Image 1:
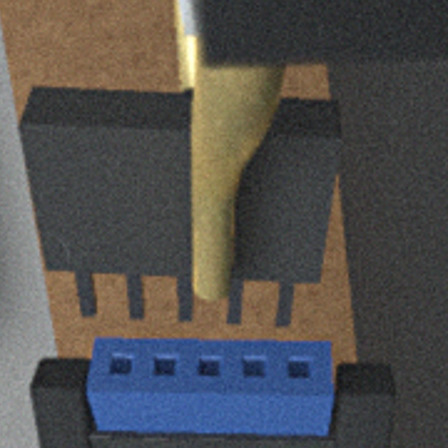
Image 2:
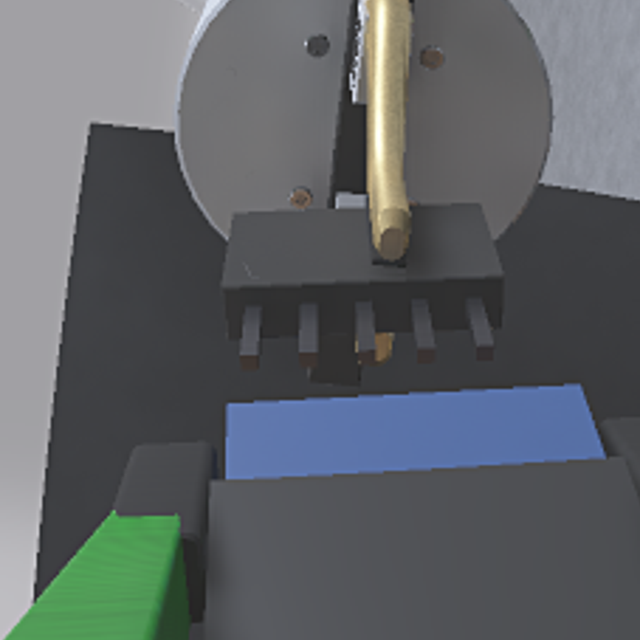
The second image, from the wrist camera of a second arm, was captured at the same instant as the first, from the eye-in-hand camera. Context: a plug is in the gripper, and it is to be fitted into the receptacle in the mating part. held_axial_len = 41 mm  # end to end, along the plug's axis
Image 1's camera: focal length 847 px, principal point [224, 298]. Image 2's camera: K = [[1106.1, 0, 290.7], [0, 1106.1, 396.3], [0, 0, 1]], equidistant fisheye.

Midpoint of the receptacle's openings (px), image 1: [210, 365]
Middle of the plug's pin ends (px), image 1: [185, 316]
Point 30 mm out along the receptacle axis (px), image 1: [203, 261]
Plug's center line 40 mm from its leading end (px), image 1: [182, 116]
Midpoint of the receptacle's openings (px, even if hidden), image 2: [405, 429]
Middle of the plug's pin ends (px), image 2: [367, 357]
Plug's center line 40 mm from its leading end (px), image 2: [357, 232]
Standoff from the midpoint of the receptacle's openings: 15.2 mm
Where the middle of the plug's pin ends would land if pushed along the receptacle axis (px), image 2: [377, 431]
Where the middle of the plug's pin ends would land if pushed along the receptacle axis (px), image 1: [191, 365]
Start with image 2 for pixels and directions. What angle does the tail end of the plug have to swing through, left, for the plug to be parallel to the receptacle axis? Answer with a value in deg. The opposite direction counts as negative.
2
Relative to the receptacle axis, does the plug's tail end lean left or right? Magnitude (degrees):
Right, 2°
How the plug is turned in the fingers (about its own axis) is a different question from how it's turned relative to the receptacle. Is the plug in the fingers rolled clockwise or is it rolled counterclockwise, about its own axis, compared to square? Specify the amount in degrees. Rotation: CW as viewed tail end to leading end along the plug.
Clockwise, 9°
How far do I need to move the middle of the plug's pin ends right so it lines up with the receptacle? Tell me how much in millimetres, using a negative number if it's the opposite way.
3.5
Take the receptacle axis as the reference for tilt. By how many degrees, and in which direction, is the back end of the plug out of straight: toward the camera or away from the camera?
6°, away from the camera
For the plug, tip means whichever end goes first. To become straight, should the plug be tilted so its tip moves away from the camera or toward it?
It should be tilted so its tip moves away from the camera.
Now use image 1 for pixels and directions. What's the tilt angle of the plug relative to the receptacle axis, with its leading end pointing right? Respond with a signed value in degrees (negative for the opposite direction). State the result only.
-3
